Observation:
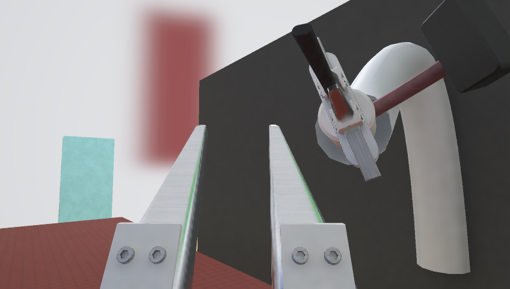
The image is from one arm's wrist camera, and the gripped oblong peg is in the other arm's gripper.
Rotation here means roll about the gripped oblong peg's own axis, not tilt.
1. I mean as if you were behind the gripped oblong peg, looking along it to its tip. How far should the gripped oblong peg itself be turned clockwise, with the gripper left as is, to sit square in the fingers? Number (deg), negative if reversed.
20.5
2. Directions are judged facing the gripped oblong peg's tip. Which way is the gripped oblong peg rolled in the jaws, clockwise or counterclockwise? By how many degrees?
clockwise, 20.5°
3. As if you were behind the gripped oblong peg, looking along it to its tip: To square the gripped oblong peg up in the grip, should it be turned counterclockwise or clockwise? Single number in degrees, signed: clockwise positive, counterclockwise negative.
20.5
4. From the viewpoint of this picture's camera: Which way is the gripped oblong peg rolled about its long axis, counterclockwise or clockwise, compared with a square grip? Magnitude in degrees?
clockwise, 20.5°
